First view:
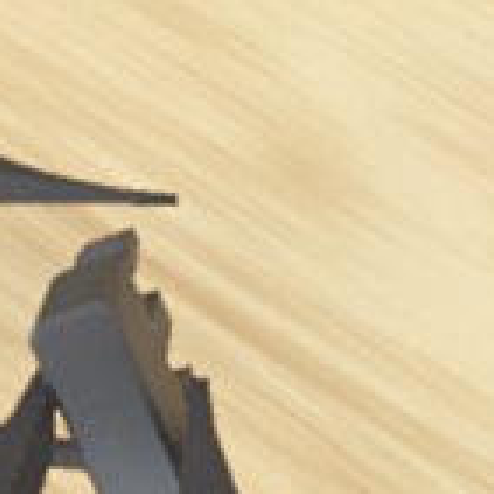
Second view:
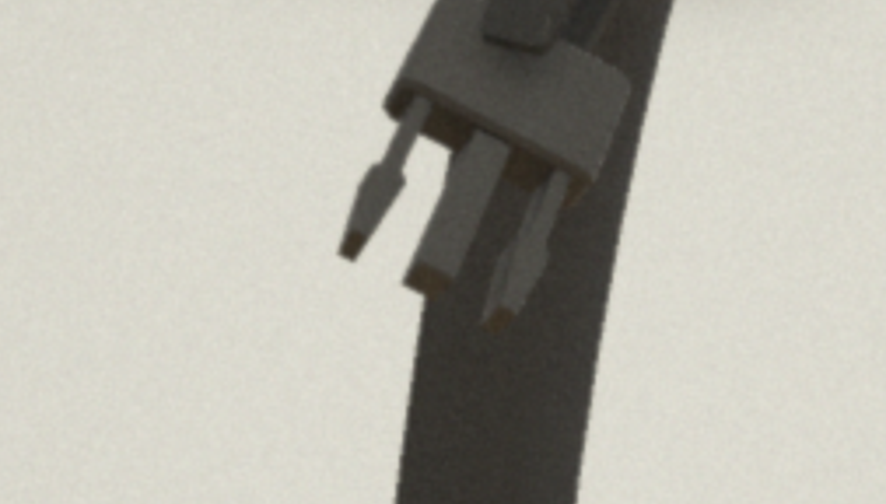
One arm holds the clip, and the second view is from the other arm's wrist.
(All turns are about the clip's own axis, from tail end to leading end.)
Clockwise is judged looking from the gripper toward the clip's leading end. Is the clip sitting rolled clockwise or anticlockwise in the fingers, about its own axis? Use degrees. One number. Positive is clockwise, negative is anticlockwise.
-24
